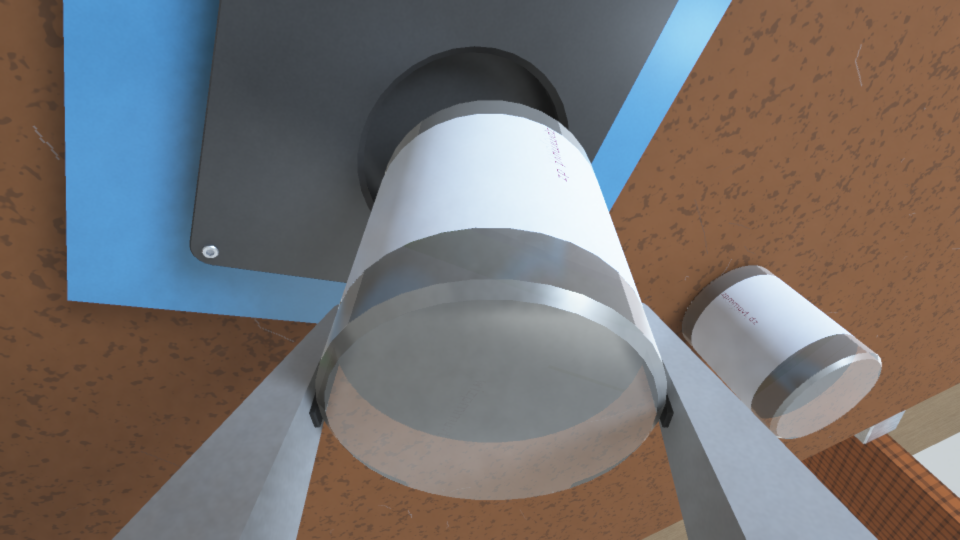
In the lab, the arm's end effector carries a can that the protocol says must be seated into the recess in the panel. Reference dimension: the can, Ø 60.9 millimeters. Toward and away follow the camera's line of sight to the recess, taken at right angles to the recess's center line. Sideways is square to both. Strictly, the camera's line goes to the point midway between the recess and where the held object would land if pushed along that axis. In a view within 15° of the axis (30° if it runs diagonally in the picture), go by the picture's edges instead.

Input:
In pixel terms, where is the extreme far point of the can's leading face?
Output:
(530, 268)
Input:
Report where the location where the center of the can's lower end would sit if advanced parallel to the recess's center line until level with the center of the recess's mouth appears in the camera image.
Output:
(473, 178)
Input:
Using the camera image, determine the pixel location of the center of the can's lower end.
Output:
(488, 201)
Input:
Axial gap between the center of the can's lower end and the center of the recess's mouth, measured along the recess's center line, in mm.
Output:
15 mm
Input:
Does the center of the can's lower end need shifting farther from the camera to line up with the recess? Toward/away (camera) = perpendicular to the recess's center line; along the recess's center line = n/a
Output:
no
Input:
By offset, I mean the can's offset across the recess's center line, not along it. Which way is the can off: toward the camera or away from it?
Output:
Away from the camera, 5 mm.
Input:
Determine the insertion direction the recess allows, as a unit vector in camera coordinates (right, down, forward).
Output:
[-0.30, -0.58, 0.76]
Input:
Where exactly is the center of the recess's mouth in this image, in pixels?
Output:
(469, 163)
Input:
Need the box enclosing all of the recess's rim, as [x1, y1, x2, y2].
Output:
[365, 54, 562, 249]
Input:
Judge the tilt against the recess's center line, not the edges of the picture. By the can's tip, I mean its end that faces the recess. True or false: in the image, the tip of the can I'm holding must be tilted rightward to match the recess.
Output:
False
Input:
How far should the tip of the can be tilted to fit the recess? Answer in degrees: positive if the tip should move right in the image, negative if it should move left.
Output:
-16.5°
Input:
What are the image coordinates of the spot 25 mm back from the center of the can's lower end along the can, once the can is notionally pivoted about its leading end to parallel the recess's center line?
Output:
(520, 248)
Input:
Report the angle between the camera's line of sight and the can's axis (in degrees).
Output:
30.8
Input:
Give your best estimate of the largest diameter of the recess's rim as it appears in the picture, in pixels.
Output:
209
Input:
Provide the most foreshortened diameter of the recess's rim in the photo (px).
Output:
184
